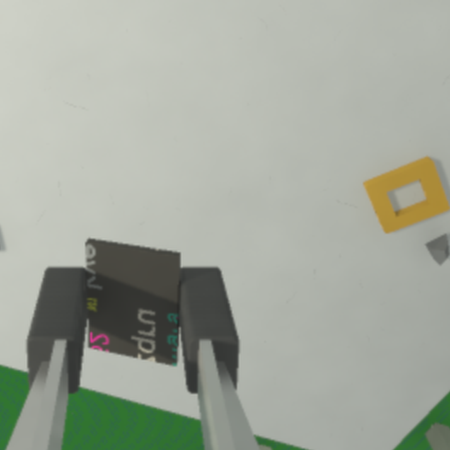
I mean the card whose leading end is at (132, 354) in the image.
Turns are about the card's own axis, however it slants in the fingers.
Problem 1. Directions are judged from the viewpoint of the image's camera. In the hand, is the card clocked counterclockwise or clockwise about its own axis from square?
clockwise
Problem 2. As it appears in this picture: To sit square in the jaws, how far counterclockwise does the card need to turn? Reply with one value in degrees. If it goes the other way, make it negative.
16
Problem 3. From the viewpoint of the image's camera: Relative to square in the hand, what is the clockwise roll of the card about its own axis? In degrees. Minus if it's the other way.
16
